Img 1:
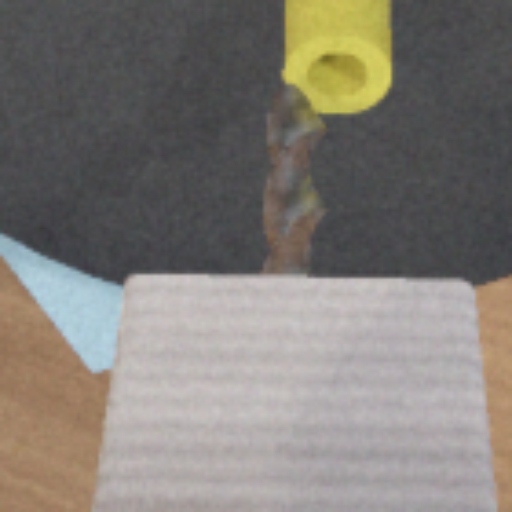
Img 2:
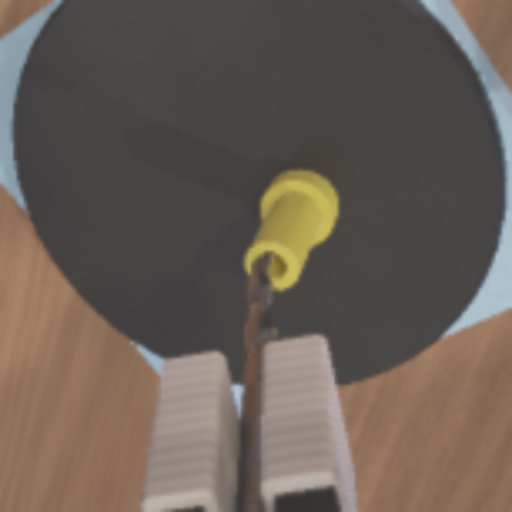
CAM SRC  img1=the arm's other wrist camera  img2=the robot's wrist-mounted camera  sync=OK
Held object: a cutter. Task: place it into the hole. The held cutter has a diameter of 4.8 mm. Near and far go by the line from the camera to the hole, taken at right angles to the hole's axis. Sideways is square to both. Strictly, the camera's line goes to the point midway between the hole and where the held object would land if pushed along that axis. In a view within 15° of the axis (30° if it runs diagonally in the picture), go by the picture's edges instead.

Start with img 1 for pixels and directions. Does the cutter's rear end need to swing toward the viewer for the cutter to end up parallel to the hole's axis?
No

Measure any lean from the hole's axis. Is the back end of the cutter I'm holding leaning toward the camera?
Yes.

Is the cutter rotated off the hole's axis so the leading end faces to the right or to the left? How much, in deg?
0.0 degrees
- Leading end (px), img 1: (297,104)
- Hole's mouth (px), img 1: (337,75)
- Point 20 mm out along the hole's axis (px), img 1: (337,253)
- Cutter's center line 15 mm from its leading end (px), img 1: (294,201)
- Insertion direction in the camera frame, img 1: [0.01, -0.66, 0.75]
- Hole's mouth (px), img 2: (272,266)
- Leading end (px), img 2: (262,260)
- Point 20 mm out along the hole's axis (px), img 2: (238,336)
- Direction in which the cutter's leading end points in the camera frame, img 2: [0.01, -0.46, 0.89]
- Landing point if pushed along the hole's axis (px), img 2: (268,248)
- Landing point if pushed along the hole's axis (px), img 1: (297,73)
